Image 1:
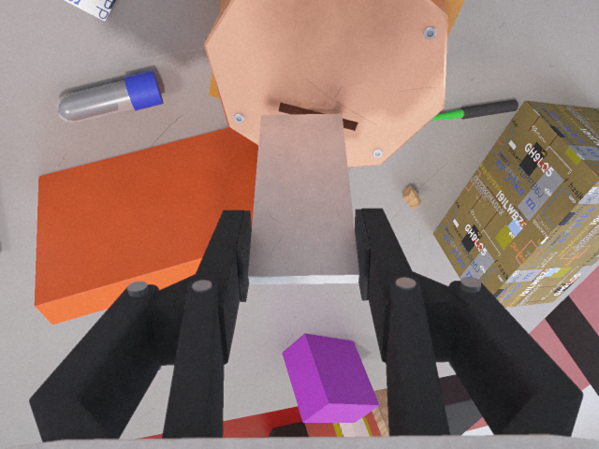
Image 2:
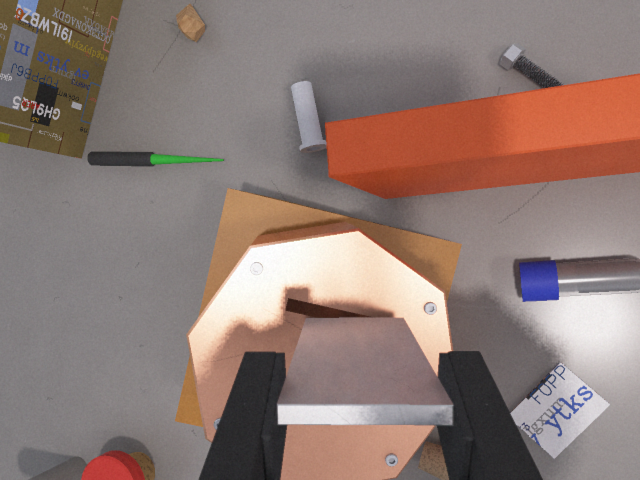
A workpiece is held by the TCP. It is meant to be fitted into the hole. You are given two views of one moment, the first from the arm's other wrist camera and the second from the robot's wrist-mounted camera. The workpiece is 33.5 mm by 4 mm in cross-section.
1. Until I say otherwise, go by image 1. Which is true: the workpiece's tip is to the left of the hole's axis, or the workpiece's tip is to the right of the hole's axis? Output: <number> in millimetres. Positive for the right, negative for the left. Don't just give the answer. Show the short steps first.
Tip at (301, 118), hole at (318, 116)
Gap along the axis ≈ 4.6 mm
Pushed straight in, it lands at (302, 112)
Its miss has a component of 16.3 px to the left
Scale that way ≈ 2.36 px/mm
Offset = 16.3 / 2.36 = 6.9 mm
=> -6.9

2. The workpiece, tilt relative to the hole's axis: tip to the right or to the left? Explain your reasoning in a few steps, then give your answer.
Tip at (301, 118)
50 mm back along its center line: (302, 200)
If it were straight, that would be at (288, 197)
The difference has a component of 14.0 px to the right
At about 2.87 px/mm, that's 14.0 / 2.87 = 4.9 mm
Its back end leans asin(4.9 / 50) = 6° that way, so its tip points to the left
=> Left

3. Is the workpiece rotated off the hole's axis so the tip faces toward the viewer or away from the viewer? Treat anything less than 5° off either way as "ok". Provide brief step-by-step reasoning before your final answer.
Tip at (301, 118)
50 mm back along its center line: (302, 200)
If it were straight, that would be at (288, 197)
The difference has a component of 1.9 px away from the viewer
At about 2.13 px/mm, that's 1.9 / 2.13 = 0.9 mm
Its back end leans asin(0.9 / 50) = 1° that way, so its tip points toward the viewer
=> ok

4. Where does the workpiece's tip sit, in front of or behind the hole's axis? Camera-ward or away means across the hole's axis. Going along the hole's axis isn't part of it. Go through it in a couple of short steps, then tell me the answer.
Image 1: tip at (301, 118), hole at (318, 116)
Image 2: tip at (354, 323), hole at (334, 315)
Let g be the gap along the axis, d the offset away from image 1's camera, and s the offset to the right in image 1
s ≈ -6.9 mm
In image 1 it looks 1.3 mm out along the axis: 0.54 g + 0.84 d + 0.02 s = 1.3
In image 2 it looks 5.1 mm out along the axis: 0.23 g - 0.87 d - 0.43 s = 5.1
Solving: g = 4.6 mm, d = -1.2 mm
=> In front

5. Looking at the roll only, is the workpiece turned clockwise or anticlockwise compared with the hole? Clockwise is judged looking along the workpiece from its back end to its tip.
Anticlockwise

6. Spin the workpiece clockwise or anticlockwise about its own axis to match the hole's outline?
Clockwise
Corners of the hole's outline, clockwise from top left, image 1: (280, 102), (358, 122), (355, 131), (278, 111)
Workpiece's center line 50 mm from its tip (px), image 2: (359, 363)
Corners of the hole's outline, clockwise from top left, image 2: (288, 298), (382, 319), (379, 331), (285, 310)
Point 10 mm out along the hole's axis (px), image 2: (336, 321)
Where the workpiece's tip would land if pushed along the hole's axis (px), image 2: (353, 320)

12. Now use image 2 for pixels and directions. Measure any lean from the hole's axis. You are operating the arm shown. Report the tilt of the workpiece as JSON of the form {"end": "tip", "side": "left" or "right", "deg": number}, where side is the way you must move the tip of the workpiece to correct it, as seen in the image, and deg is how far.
{"end": "tip", "side": "left", "deg": 5}

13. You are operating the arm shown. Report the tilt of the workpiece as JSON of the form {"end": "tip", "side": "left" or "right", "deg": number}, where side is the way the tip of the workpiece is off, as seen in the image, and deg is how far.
{"end": "tip", "side": "right", "deg": 5}

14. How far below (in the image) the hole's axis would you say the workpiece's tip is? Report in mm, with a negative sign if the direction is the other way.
1.9

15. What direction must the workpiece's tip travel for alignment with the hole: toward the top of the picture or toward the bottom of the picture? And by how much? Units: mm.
Up, 1.9 mm
